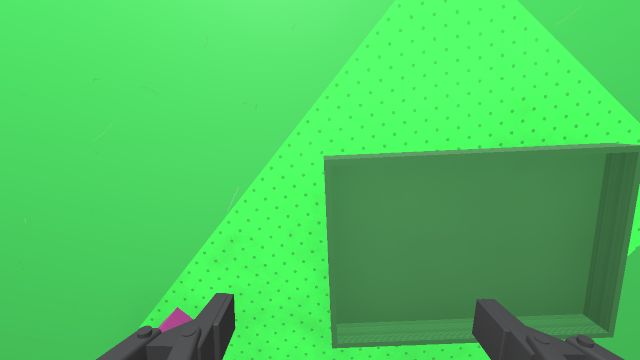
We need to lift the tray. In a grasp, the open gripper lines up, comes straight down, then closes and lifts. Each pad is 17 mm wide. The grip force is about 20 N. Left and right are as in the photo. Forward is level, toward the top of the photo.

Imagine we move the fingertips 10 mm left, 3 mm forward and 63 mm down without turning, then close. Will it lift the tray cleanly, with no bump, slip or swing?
No.

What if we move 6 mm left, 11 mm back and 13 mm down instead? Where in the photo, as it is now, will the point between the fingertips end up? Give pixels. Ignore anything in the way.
[338, 315]

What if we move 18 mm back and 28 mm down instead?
[347, 308]

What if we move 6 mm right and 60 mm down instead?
[353, 253]

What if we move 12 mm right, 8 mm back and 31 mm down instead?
[369, 289]
